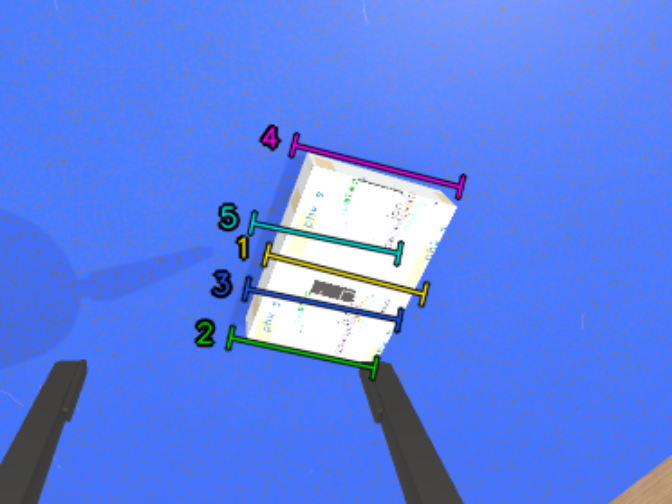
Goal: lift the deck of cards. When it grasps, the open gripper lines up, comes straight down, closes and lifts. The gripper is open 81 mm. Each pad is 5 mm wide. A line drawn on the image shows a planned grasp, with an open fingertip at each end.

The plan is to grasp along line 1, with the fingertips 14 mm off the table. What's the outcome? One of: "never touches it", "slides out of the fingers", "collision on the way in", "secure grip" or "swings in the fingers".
secure grip
